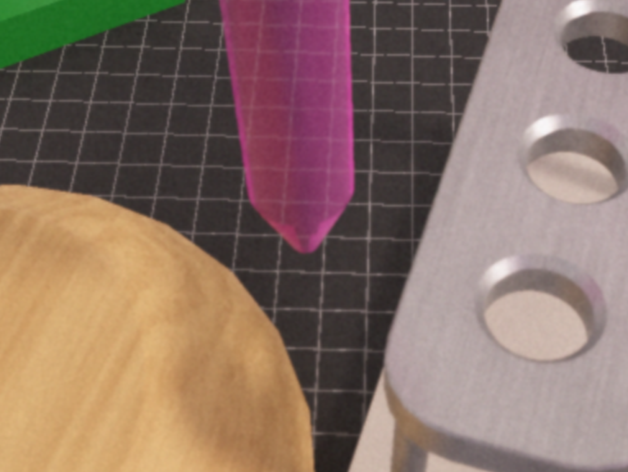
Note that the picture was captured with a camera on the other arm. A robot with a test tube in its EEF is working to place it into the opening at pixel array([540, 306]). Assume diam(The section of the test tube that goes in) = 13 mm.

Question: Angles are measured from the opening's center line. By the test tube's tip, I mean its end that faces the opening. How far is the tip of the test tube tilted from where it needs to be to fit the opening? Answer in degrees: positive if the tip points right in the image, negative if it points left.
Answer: +1.8°

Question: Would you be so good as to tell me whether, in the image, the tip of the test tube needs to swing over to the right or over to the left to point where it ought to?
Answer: It needs to swing 1.8° over to the left.

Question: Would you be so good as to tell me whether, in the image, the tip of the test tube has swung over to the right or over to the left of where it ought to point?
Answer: It has swung 1.8° over to the right.

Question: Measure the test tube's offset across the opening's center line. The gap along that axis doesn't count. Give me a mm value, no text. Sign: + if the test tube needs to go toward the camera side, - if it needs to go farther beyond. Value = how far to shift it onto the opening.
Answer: 5.0

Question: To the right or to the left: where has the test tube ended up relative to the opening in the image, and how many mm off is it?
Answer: To the left, 31.2 mm
